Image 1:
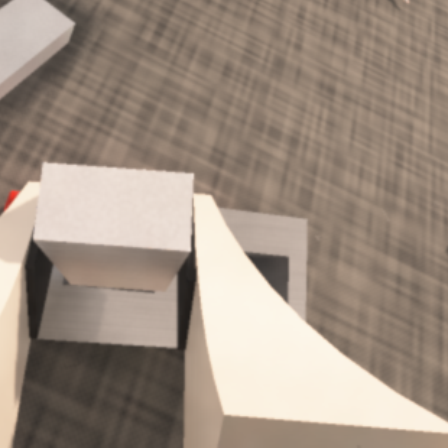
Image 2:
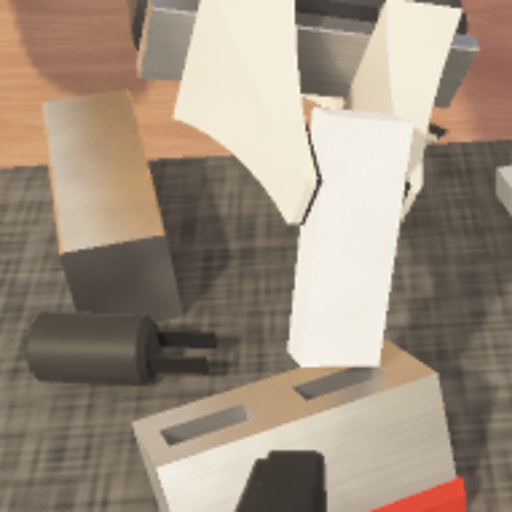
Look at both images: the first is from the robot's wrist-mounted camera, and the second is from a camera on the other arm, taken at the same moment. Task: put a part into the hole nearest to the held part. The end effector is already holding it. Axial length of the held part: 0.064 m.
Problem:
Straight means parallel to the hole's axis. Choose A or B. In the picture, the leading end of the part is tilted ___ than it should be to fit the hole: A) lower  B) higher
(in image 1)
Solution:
A
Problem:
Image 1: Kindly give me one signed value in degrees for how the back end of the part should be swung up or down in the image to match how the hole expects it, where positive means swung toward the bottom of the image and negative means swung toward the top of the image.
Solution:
+7°
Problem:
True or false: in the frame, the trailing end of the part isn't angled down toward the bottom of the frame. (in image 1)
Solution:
True
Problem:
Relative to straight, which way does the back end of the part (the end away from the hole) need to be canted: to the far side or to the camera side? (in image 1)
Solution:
Far side
